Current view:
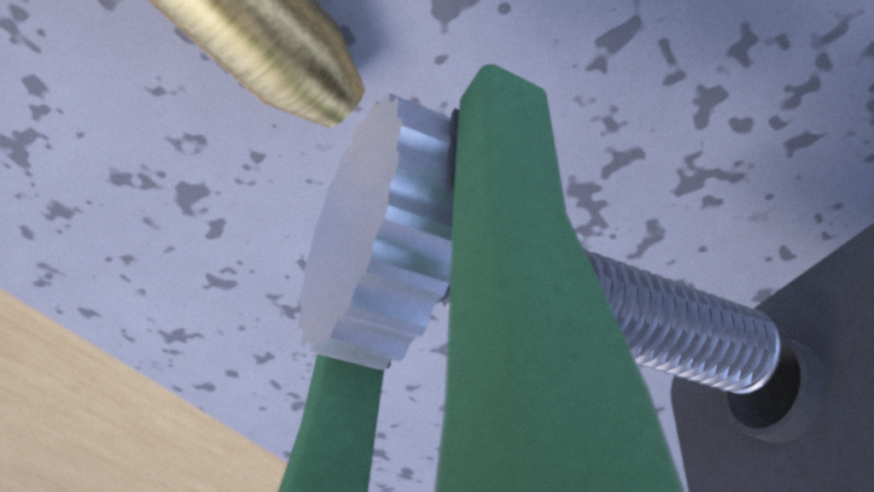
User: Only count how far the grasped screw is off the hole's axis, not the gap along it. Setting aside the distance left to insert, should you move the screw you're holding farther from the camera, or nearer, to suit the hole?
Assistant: Nearer
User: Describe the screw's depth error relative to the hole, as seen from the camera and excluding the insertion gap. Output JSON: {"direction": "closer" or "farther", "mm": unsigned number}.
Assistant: {"direction": "farther", "mm": 0.9}
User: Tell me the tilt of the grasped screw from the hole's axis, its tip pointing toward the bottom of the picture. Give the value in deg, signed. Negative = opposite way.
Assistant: -4
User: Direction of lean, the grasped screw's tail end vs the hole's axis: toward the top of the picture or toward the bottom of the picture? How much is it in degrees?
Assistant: 4° down
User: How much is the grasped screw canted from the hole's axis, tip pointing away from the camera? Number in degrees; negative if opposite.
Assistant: 4
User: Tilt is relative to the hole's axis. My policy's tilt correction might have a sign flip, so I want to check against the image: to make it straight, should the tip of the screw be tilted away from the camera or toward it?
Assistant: The tip should be tilted toward the camera.
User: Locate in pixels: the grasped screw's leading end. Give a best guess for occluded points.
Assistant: (746, 352)
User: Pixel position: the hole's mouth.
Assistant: (761, 383)
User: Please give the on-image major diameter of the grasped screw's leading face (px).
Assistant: 79
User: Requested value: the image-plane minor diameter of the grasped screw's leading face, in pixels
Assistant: 62
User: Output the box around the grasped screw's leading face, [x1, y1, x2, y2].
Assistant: [715, 313, 780, 391]
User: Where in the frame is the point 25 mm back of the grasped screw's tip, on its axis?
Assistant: (638, 316)
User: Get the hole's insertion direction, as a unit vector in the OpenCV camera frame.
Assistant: [0.89, 0.36, 0.29]
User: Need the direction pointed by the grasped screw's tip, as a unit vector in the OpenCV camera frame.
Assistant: [0.89, 0.29, 0.35]
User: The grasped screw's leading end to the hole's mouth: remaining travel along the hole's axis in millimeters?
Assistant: 5.0 mm
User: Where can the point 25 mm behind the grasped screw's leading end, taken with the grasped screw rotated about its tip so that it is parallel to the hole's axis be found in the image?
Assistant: (636, 306)
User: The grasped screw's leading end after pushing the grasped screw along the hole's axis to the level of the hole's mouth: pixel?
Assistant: (767, 360)
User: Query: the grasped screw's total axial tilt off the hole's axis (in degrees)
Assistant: 5
